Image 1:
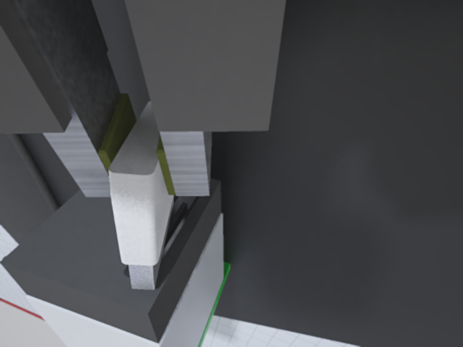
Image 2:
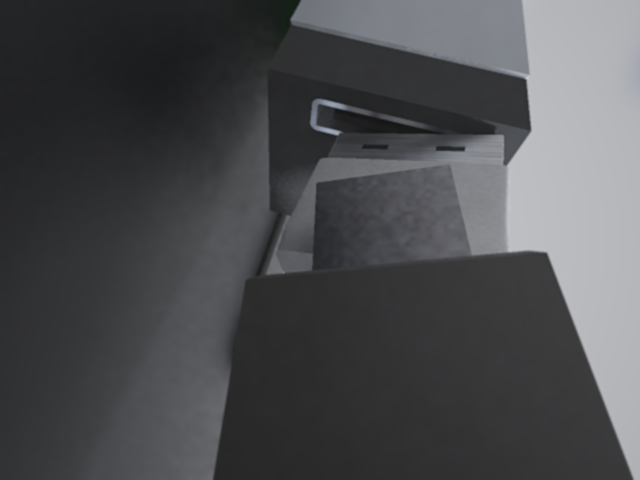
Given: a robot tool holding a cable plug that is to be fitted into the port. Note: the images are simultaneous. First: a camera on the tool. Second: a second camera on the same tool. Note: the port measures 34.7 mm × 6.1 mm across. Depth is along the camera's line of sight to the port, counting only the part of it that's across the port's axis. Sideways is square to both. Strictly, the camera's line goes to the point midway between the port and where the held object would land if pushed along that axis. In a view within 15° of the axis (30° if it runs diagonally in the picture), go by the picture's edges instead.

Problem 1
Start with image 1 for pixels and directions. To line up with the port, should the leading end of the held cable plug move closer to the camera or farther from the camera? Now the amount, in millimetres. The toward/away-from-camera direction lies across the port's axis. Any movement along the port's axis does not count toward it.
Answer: farther, 4 mm
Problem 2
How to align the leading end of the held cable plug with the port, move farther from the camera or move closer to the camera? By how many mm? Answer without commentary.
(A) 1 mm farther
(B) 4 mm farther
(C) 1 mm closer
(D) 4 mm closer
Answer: B
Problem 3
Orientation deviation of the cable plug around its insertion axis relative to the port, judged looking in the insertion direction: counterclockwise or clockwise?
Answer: counterclockwise
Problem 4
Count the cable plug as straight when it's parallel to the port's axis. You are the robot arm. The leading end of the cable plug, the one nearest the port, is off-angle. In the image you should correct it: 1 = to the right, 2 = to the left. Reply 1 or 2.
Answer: 1
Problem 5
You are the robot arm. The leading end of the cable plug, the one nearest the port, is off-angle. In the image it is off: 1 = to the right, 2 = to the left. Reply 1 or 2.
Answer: 2
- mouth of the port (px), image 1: (166,229)
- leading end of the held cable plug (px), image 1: (156,238)
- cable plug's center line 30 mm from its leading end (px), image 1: (151,155)
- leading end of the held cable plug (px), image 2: (415,144)
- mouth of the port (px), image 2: (393,133)
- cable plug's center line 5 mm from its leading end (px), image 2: (412,158)
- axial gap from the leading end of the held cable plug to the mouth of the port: 1 mm
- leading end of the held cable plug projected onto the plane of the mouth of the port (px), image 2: (416,140)
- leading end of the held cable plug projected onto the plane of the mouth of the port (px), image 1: (156,241)
